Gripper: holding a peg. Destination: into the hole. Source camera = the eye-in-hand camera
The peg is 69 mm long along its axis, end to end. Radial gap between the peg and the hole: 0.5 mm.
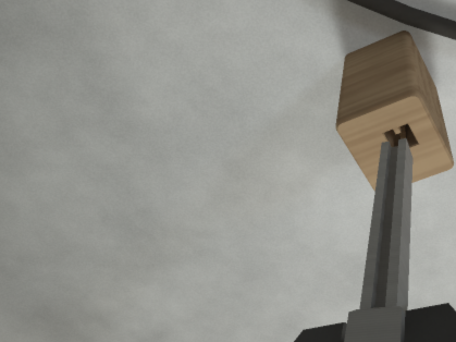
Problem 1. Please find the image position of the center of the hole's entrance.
x=401, y=138
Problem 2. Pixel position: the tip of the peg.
x=397, y=149
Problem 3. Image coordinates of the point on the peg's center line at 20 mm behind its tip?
x=392, y=205
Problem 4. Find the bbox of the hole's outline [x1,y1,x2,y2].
[384, 125, 417, 151]
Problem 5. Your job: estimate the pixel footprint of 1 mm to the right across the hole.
3.3
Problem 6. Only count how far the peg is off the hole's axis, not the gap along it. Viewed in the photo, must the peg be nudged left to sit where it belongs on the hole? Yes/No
No
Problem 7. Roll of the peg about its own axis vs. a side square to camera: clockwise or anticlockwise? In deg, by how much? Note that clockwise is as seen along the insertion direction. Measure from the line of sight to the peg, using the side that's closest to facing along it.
19 deg anticlockwise
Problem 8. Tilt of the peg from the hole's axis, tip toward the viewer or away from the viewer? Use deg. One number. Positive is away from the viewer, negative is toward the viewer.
-1
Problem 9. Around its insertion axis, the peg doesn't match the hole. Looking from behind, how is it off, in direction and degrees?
Clockwise by 8°
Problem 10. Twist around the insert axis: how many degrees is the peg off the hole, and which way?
8°, clockwise
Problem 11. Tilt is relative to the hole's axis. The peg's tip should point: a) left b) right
a
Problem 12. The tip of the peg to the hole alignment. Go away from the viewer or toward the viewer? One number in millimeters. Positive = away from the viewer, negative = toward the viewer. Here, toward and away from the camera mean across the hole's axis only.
4.5
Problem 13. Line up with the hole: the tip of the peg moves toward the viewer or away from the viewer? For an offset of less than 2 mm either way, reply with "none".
Away
